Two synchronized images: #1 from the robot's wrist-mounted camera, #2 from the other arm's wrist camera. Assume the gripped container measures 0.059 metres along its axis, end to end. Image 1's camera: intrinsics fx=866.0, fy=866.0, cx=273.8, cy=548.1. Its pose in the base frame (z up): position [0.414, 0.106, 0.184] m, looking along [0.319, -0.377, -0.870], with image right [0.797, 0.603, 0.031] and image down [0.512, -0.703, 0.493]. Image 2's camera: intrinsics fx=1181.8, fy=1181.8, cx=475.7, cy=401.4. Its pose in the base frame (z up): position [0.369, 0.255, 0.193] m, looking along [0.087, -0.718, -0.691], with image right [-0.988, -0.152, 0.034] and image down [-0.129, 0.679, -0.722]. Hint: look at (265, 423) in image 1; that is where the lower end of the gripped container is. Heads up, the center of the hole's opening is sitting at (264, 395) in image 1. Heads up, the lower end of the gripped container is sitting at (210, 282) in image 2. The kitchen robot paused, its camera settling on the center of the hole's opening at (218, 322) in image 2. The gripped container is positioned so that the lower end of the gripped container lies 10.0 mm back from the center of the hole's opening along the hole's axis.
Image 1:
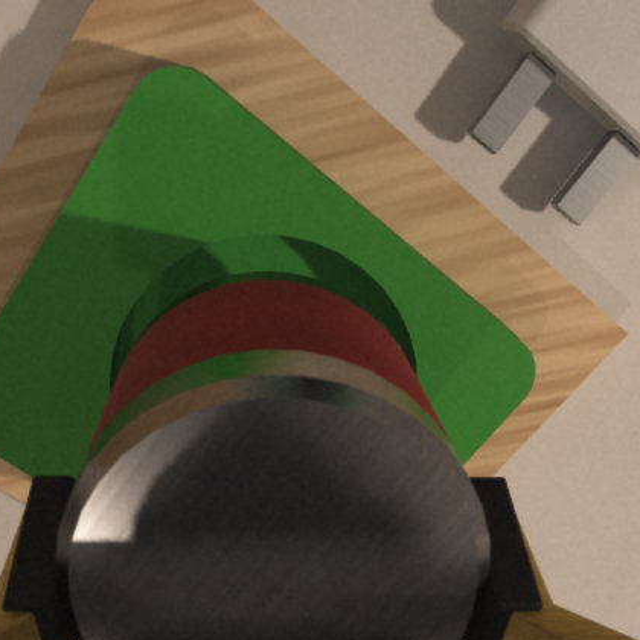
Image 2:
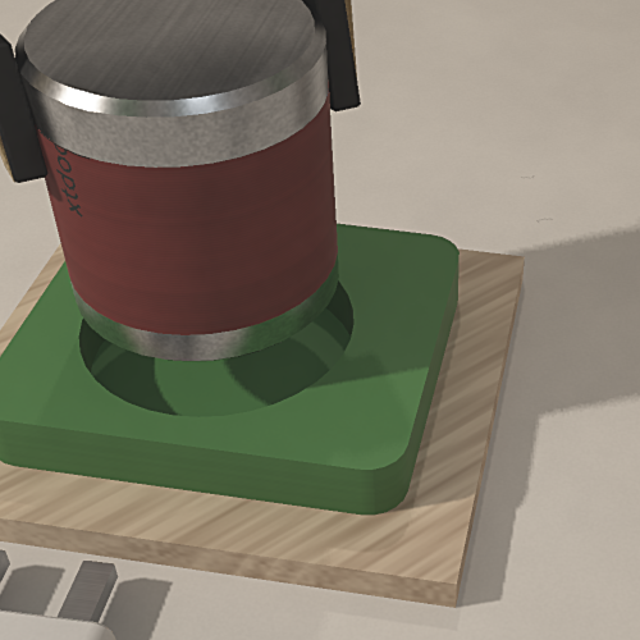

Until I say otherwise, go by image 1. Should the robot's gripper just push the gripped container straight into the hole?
No. Shift the gripped container 1.8 mm towards the camera. Then push it straight in.
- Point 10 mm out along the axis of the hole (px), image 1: (265, 413)
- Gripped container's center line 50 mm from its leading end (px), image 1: (272, 557)
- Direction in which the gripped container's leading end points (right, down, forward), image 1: [-0.03, -0.49, 0.87]
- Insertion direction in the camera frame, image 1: [-0.03, -0.49, 0.87]
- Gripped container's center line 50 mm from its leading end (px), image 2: (178, 73)
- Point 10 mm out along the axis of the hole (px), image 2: (213, 287)
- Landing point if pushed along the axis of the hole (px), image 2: (215, 317)
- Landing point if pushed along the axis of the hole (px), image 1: (264, 404)
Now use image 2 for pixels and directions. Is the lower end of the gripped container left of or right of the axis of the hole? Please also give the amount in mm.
Left, 0.5 mm
